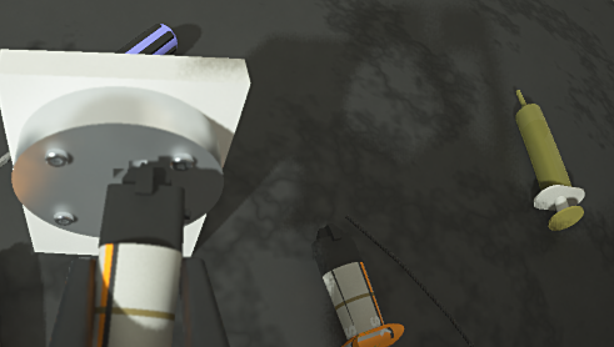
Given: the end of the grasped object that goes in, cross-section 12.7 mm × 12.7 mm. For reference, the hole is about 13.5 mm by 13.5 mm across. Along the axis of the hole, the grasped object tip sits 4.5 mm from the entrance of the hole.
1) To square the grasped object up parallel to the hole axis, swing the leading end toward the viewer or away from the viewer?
Away
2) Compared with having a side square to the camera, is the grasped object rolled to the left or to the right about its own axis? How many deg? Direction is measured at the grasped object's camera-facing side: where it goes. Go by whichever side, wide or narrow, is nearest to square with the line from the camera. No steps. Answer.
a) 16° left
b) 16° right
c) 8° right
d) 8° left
d
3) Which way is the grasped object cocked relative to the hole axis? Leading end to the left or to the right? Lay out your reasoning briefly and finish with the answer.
Leading end at x=148, y=169
30 mm back along its center line: x=137, y=280
If it were straight, that would be at x=151, y=273
The difference has a component of 13.4 px to the left
At about 4.24 px/mm, that's 13.4 / 4.24 = 3.2 mm
Its back end leans asin(3.2 / 30) = 6° that way, so its leading end points to the right
Answer: Right
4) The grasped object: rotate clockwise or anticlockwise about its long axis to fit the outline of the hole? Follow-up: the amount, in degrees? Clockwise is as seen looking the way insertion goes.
10° clockwise
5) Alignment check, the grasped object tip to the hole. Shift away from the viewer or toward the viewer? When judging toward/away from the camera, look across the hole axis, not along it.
Away
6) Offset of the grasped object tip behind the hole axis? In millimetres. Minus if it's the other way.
-8.8
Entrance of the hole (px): x=136, y=174
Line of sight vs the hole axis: 56°
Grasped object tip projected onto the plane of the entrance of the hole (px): x=148, y=155
